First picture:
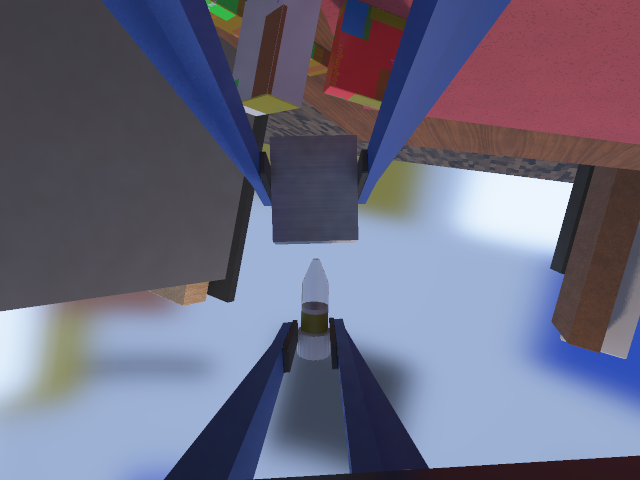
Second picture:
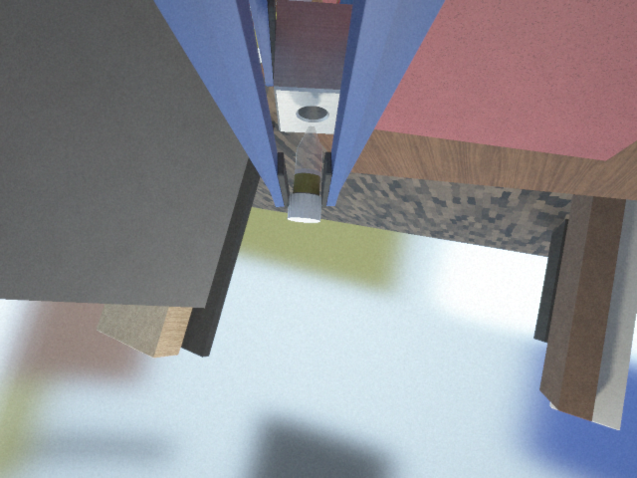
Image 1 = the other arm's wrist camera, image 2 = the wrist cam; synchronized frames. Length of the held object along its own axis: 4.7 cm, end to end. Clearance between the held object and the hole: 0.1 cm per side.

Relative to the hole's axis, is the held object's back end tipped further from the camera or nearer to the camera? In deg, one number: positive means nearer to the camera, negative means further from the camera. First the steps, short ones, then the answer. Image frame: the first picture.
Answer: Leading end at (316, 259)
30 mm back along its center line: (314, 319)
If it were straight, that would be at (317, 321)
The difference has a component of 1.2 px further from the camera
At about 0.62 px/mm, that's 1.2 / 0.62 = 1.9 mm
Its back end leans asin(1.9 / 30) = 4° that way, so its leading end points nearer to the camera
Answer: -4

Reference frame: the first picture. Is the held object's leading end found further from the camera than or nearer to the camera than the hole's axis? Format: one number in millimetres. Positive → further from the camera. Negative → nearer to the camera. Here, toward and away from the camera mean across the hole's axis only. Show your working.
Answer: The first picture: leading end at (316, 259), hole at (316, 240)
The second picture: leading end at (311, 127), hole at (312, 114)
Let g be the gap along the axis, d the offset away from the first picture's camera, and s the offset to the right in the first picture
s ≈ -0.4 mm
In the first picture it looks 8.9 mm out along the axis: 1.0 g - 0.07 d = 8.9
In the second picture it looks 6.0 mm out along the axis: 0.88 g + 0.47 d + 0.01 s = 6.0
Solving: g = 8.7 mm, d = -3.4 mm
Answer: -3.4

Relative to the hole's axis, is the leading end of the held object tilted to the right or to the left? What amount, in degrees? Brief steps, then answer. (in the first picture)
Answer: Leading end at (316, 259)
30 mm back along its center line: (314, 319)
If it were straight, that would be at (317, 321)
The difference has a component of 3.2 px to the left
At about 2.07 px/mm, that's 3.2 / 2.07 = 1.5 mm
Its back end leans asin(1.5 / 30) = 3° that way, so its leading end points to the right
Answer: Right, 3°
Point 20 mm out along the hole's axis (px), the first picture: (317, 281)
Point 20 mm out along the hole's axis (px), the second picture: (311, 151)
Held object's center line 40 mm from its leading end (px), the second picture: (305, 206)
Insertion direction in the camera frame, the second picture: [0.02, -0.99, 0.14]
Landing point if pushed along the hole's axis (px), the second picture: (312, 111)
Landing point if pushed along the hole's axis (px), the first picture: (315, 240)

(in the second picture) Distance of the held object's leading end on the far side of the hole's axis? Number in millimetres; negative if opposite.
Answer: -3.6
